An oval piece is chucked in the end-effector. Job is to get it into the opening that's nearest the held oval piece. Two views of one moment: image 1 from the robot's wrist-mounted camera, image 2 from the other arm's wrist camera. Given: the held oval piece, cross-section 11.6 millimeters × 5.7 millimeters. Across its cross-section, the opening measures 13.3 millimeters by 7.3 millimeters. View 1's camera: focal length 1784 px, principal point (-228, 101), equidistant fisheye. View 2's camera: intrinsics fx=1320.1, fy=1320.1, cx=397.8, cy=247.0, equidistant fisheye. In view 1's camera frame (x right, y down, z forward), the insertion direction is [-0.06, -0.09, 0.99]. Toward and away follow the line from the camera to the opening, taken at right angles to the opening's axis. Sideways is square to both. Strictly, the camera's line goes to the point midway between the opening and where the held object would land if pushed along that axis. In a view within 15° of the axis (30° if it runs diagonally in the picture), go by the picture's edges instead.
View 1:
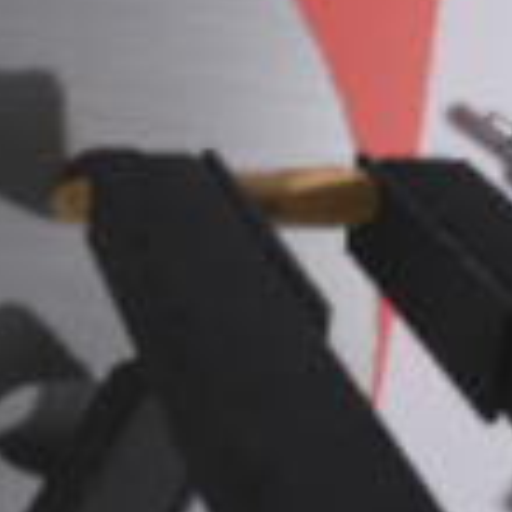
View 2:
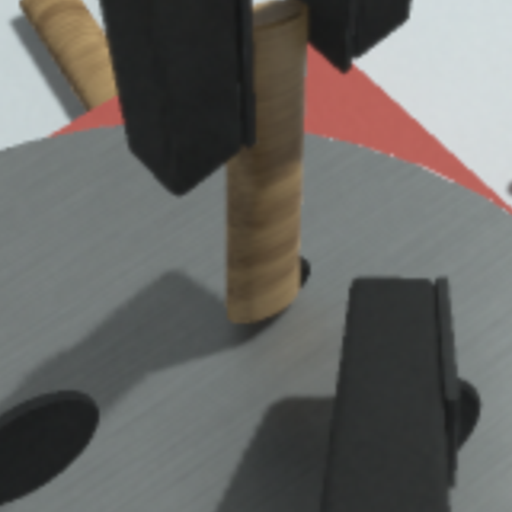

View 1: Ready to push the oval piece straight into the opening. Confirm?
Not yet. Tilt the oval piece's rear end 15 deg toward the bottom of the picture and 10 deg toward the viewer, pivoting on its tip. Roll it 5 deg clockwise, as seen from its rear end. Shift the oval piece 4 mm toward the top of the picture and 1 mm away from the viewer. Then slide it straight in.
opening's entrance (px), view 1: (119, 178)
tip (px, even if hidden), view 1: (95, 204)
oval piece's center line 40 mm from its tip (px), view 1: (313, 198)
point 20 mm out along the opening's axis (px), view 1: (169, 205)
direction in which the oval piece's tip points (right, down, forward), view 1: [-0.33, 0.06, 0.94]
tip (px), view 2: (263, 304)
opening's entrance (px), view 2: (268, 286)
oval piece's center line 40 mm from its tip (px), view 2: (267, 36)
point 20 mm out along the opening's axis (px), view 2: (252, 196)
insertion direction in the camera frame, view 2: [0.01, 0.58, 0.82]
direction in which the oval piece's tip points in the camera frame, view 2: [-0.07, 0.79, 0.60]
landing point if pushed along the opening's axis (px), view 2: (264, 311)
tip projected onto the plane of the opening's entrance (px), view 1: (91, 202)
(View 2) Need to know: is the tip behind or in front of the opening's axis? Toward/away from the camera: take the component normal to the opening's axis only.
in front
